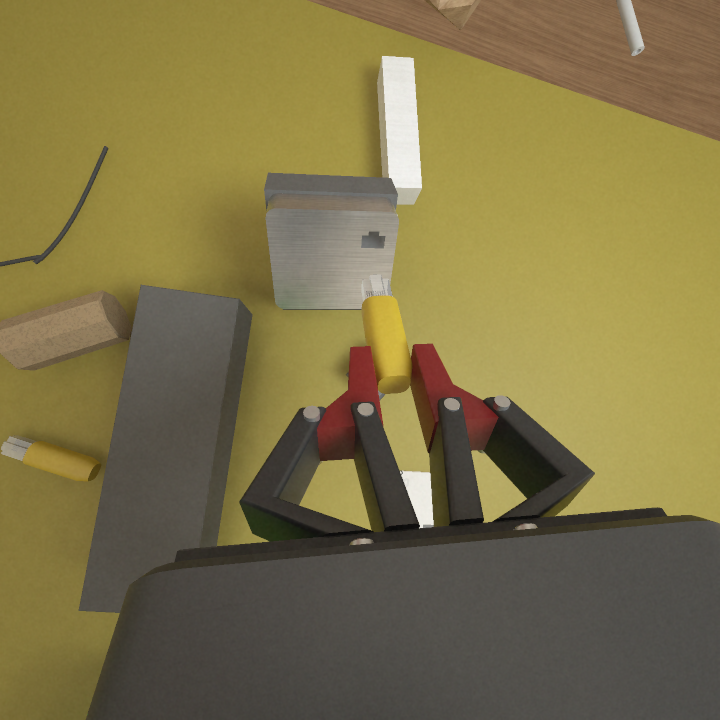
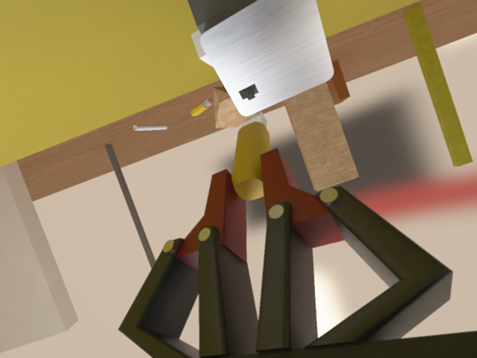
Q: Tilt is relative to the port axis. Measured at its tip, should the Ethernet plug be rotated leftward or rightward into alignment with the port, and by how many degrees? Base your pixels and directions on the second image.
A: Leftward, 3°
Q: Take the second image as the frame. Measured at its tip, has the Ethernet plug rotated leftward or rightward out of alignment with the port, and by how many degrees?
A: Rightward, 3°
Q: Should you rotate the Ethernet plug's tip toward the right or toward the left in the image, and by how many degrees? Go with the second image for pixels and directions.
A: Toward the left, 3°
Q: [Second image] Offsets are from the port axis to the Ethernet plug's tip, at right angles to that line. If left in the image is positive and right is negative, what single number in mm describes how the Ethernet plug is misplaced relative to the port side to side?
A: -3.0 mm
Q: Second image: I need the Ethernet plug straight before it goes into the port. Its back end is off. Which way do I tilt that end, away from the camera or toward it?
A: Away from the camera.
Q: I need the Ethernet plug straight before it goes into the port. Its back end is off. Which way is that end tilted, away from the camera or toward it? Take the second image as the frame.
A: Toward the camera.
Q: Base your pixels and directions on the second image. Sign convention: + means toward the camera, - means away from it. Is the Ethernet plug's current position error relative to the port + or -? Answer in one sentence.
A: The error is +.
